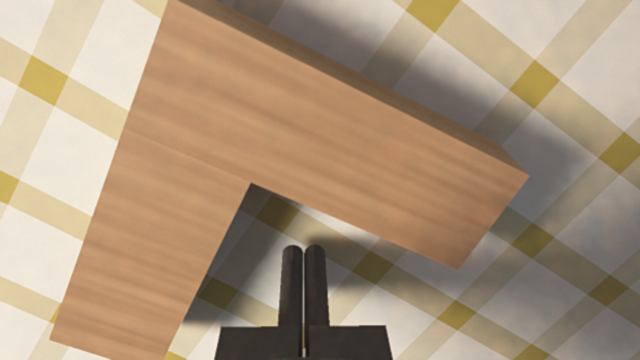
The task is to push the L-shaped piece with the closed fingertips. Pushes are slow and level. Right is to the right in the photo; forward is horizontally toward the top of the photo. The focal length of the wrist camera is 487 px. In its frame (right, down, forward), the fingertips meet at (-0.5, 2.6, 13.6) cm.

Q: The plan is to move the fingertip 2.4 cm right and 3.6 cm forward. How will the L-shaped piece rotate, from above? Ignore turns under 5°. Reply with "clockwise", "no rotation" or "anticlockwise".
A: anticlockwise

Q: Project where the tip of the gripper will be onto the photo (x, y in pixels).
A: (398, 149)

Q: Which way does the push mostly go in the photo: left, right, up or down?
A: up

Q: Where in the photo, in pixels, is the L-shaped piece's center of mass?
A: (249, 186)

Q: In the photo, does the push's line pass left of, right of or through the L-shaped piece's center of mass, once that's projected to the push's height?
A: Right of it
